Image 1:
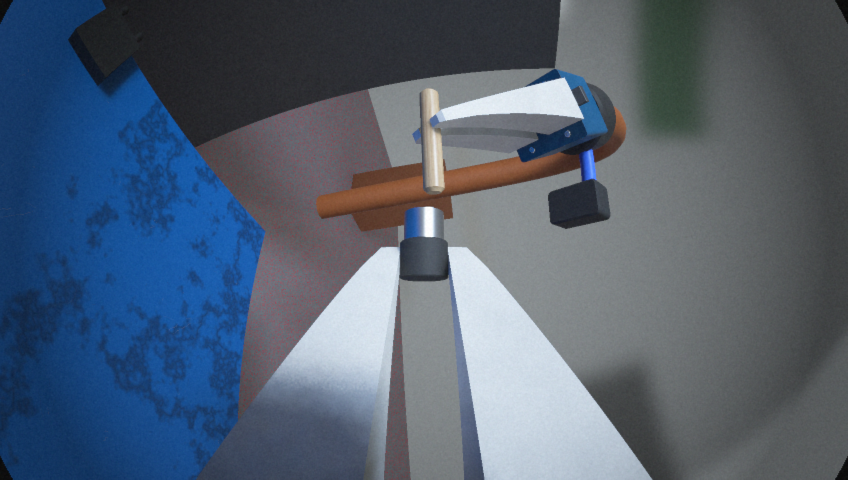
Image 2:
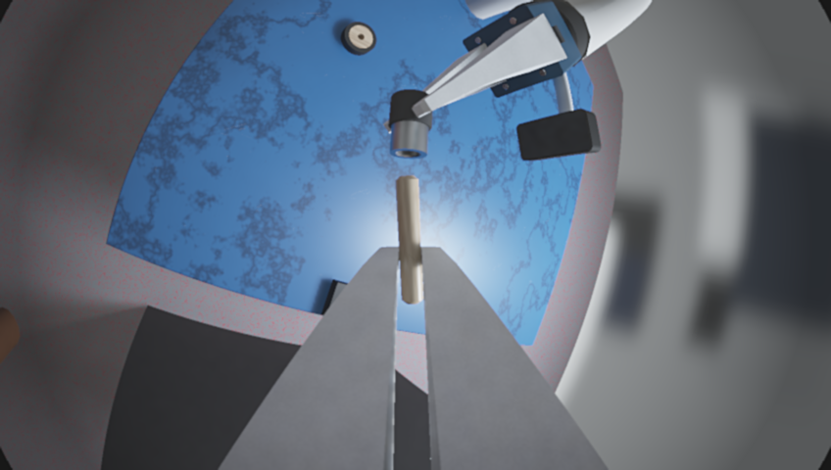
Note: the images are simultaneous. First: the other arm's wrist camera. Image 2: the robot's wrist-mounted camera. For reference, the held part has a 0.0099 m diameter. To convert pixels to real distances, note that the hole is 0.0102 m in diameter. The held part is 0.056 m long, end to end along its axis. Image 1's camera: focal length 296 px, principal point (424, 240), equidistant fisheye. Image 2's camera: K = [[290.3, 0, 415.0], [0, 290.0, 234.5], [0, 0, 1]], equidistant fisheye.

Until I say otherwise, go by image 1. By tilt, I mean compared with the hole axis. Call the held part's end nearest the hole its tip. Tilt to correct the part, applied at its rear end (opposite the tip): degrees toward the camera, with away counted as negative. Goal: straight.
-8°
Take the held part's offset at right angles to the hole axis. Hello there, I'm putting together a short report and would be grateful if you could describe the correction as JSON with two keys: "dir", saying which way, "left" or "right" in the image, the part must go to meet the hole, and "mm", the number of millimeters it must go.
{"dir": "left", "mm": 5}
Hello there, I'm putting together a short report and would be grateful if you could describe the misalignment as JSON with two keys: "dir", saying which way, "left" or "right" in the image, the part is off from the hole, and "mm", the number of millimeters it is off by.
{"dir": "right", "mm": 5}
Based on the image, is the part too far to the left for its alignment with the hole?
No
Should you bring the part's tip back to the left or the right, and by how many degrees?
The left, 2°
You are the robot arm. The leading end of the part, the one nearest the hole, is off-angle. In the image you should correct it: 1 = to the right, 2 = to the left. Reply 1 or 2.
2
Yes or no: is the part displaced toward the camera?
No
